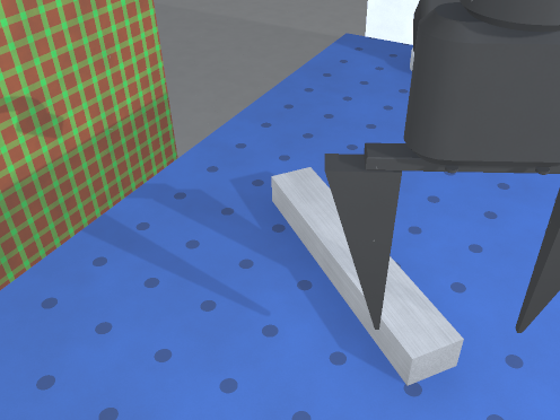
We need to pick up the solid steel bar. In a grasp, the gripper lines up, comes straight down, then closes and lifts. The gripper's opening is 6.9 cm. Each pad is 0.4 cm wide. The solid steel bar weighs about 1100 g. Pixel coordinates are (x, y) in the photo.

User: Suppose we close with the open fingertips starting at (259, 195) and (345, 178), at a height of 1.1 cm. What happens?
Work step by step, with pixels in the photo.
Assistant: Way in: clear.
The fingers overlap it by 1.1 cm from their tips.
Width at the pads: 3.1 cm
Once gripped, the pads press on it head-on.
Weight: about 1100 g
Center of mass: (350, 257), 8.8 cm horizontally from the middle of where it's gripped
That's more twist than the pads can resist.
Answer: It swings in the fingers, since they grip too far from its center of mass.
